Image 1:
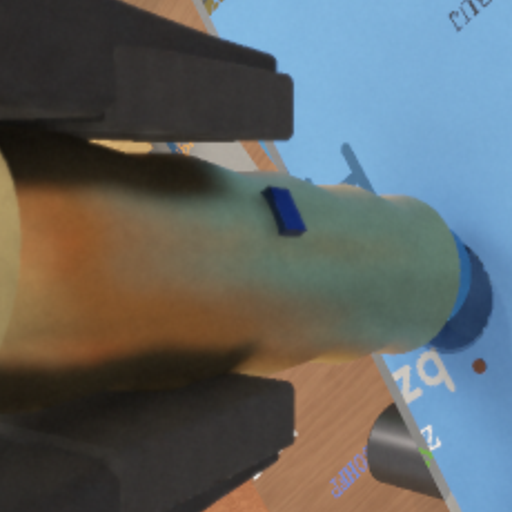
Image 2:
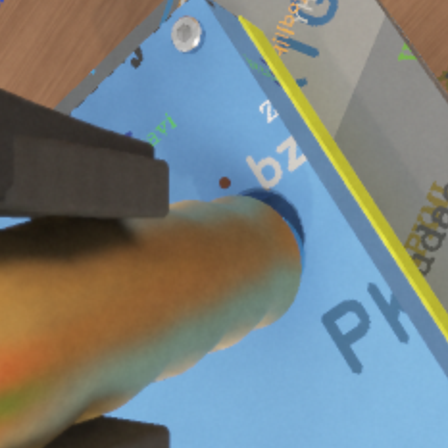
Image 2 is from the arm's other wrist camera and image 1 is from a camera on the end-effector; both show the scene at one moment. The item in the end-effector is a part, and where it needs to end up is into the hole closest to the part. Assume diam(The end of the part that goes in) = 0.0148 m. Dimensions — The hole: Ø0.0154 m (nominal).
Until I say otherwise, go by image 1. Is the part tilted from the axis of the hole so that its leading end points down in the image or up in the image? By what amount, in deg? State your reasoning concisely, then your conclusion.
Leading end at (427, 274)
50 mm back along its center line: (58, 268)
If it were straight, that would be at (49, 356)
The difference has a component of 82.6 px up in the image
At about 13.21 px/mm, that's 82.6 / 13.21 = 6.3 mm
Its rear end leans asin(6.3 / 50) = 7° that way, so its leading end points down in the image
Answer: Down, 7 degrees
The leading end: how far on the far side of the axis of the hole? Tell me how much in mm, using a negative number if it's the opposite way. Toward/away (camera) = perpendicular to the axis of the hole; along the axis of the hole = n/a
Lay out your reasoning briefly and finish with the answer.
Image 1: leading end at (427, 274), hole at (441, 295)
Image 2: leading end at (265, 255), hole at (258, 237)
Let g be the gap along the axis, d the offset away from image 1's camera, and s the offset downward in image 1
s ≈ -3.3 mm
In image 1 it looks 1.2 mm out along the axis: 0.57 g + 0.82 d + 0.02 s = 1.2
In image 2 it looks -1.1 mm out along the axis: 0.47 g - 0.84 d + 0.26 s = -1.1
Solving: g = 1.0 mm, d = 0.8 mm
Answer: 0.8
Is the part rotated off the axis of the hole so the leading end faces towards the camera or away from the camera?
Away
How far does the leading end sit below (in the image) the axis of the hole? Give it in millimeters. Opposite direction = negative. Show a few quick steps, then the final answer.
Leading end at (427, 274), hole at (441, 295)
Gap along the axis ≈ 1.0 mm
Pushed straight in, it lands at (431, 273)
Its miss has a component of 23.8 px up in the image
Scale that way ≈ 7.17 px/mm
Offset = 23.8 / 7.17 = 3.3 mm
Answer: -3.3
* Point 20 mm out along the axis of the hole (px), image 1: (344, 321)
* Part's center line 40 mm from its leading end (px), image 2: (77, 315)
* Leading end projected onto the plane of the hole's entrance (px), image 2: (268, 255)
